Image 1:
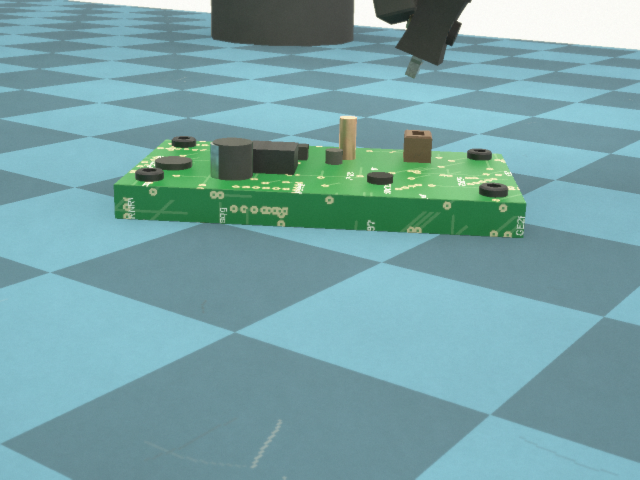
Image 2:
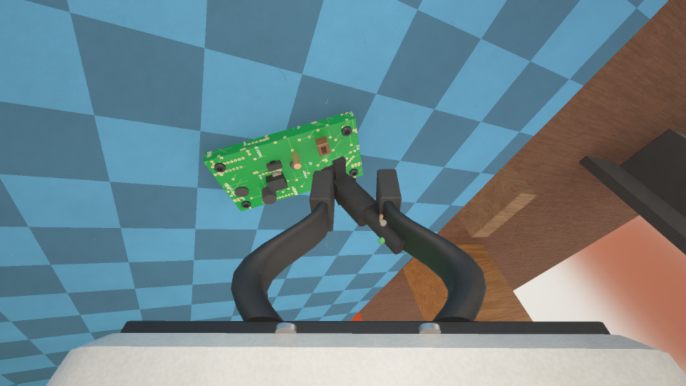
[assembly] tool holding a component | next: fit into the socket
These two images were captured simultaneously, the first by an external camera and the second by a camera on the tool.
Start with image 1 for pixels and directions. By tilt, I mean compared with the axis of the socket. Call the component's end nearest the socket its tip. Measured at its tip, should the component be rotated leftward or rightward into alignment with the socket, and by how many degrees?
Rightward, 20°
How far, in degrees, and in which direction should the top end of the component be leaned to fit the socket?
20° to the left
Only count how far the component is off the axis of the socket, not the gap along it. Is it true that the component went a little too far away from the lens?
No
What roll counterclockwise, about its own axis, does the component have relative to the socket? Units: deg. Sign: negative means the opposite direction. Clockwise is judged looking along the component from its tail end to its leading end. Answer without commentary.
-9
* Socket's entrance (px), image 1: (418, 133)
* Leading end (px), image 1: (410, 75)
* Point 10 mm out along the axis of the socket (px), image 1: (420, 86)
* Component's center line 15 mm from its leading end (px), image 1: (439, 8)
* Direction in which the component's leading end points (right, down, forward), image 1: [-0.37, 0.88, 0.31]
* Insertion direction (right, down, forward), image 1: [-0.03, 0.95, 0.30]
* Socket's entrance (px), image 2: (324, 150)
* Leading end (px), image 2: (325, 169)
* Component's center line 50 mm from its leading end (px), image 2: (394, 242)
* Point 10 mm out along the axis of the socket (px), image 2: (328, 163)
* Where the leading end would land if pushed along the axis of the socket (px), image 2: (320, 153)
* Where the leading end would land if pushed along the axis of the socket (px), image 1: (407, 133)
